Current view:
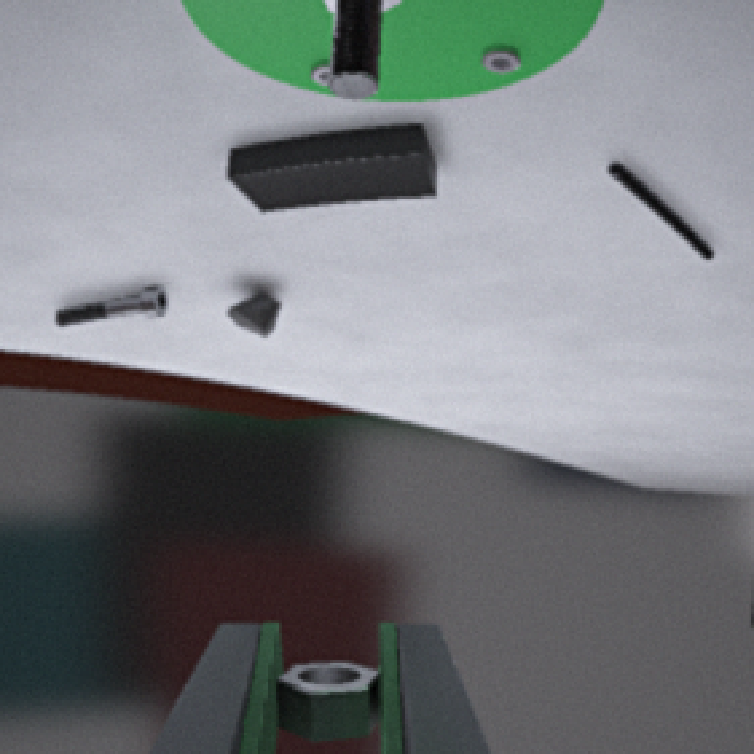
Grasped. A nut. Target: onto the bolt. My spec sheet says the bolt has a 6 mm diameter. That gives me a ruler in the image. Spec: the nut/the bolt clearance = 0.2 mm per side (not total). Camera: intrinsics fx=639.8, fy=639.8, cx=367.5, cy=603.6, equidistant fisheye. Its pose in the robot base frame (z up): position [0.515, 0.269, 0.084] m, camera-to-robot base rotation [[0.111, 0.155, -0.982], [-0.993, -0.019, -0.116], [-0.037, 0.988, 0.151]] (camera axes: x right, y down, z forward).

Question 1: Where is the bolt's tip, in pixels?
(353, 87)
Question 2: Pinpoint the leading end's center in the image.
(329, 675)
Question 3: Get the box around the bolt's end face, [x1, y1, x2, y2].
[328, 73, 378, 100]
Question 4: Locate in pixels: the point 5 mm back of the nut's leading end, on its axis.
(329, 721)
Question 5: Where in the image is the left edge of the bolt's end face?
(328, 86)
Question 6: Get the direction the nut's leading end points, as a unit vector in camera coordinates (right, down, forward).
[0.00, -0.99, -0.17]
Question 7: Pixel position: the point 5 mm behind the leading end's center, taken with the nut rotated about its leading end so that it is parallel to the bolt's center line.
(328, 721)
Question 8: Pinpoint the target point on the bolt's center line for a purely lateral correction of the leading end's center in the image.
(328, 666)
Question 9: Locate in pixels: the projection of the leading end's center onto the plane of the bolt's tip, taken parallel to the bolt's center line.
(355, 71)
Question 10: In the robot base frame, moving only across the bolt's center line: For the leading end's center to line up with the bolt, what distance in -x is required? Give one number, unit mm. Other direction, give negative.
3.4
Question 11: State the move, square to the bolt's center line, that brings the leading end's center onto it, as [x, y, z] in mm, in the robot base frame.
[-3.4, -0.1, 0.0]
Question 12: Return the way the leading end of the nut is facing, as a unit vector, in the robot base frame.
[0.01, 0.04, -1.00]
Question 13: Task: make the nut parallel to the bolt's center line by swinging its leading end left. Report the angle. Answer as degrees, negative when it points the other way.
-2
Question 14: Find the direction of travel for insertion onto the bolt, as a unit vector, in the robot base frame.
[0.00, 0.00, -1.00]
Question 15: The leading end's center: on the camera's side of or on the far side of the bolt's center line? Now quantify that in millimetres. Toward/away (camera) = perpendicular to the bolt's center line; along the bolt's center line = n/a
3.4 mm to the camera's side
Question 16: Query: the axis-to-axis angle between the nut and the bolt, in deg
2
